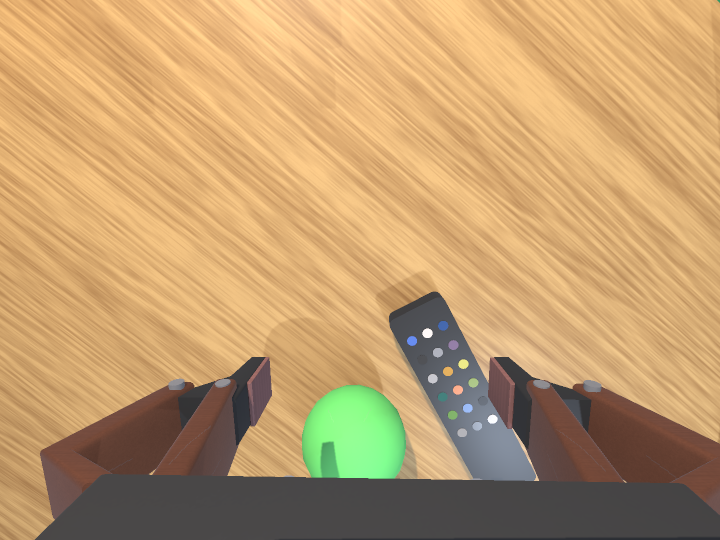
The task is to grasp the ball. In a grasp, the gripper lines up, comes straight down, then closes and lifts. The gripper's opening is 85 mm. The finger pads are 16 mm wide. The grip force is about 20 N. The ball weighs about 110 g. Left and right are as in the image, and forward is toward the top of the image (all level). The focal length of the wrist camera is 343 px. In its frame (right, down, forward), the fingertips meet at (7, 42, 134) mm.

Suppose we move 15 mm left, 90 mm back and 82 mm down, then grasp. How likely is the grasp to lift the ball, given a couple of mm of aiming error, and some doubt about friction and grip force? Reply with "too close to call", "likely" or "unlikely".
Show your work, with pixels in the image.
Open fingertips: (290, 440) and (416, 442)
Their height above the table: 39 mm
Way in: clear.
The fingers overlap it by 32 mm from their tips.
Width at the pads: 69 mm
Once gripped, the pads press on it about 10° from head-on.
Weight: about 110 g
Center of mass: (353, 439), 2 mm horizontally from the middle of where it's gripped
The pads can hold that.
Answer: likely

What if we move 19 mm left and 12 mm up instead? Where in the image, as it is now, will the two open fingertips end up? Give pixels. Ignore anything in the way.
(209, 390) and (444, 391)

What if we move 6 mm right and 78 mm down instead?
(317, 316) and (456, 315)

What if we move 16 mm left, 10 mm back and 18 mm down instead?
(249, 376) and (437, 377)

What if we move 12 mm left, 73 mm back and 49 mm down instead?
(281, 452) and (429, 454)

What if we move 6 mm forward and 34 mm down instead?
(290, 331) and (466, 331)

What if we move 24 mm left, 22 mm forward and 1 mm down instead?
(207, 321) and (426, 320)
